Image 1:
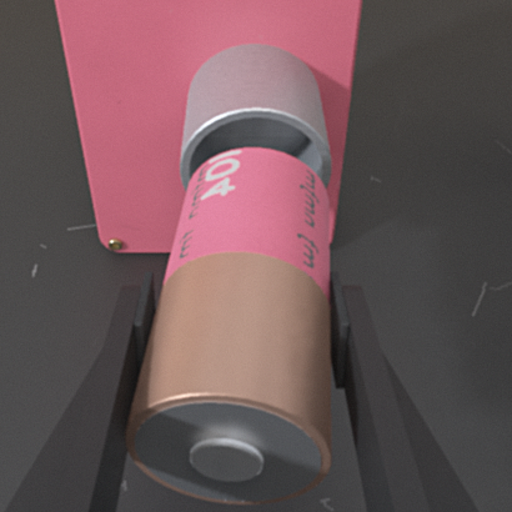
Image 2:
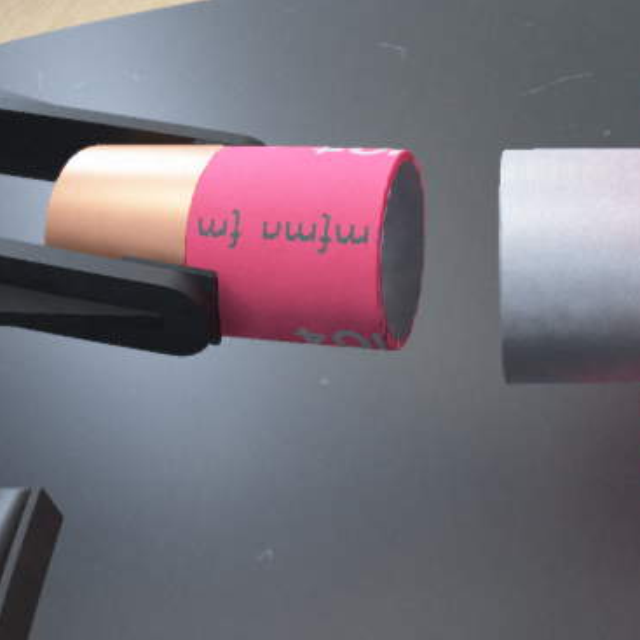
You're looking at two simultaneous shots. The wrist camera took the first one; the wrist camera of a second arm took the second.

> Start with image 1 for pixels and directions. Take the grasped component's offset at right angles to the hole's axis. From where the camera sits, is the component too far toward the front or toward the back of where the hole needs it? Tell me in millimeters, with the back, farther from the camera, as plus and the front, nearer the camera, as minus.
-3.6 mm
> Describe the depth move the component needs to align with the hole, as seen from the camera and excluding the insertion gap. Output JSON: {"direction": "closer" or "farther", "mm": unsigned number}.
{"direction": "farther", "mm": 3.6}
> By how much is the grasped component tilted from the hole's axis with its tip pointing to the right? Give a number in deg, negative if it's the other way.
6
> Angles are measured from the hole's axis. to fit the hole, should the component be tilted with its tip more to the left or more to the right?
left
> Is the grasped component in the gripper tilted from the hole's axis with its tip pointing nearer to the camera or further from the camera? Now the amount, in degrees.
further, 1 degree
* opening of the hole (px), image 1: (255, 173)
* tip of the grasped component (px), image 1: (257, 204)
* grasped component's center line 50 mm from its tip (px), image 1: (234, 394)
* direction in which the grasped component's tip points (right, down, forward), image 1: [0.10, -0.61, 0.78]
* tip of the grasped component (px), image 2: (405, 250)
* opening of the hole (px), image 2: (504, 267)
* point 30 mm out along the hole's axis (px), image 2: (327, 268)
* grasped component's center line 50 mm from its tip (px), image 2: (143, 237)
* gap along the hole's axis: 16.2 mm
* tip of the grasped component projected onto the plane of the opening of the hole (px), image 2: (503, 249)
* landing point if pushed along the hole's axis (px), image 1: (255, 161)
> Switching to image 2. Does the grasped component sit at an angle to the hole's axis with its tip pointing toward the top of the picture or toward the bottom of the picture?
down
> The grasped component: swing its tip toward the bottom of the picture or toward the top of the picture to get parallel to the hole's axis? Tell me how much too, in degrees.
up, 4 degrees
